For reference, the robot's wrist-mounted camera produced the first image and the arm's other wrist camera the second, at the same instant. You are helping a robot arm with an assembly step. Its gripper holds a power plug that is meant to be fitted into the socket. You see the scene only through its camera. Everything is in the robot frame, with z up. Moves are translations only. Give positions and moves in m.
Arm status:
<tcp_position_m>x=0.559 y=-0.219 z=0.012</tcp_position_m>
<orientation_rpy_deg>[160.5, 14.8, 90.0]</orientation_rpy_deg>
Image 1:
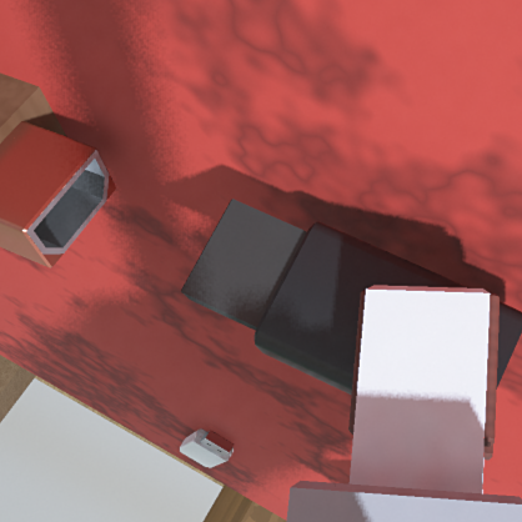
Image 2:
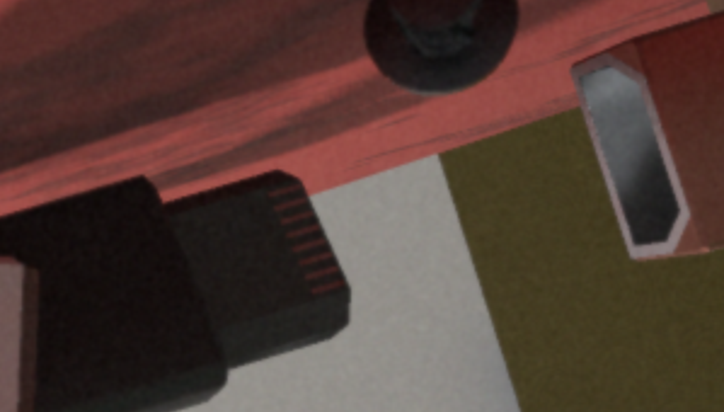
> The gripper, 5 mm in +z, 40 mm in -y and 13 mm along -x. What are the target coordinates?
x=0.546 y=-0.259 z=0.017
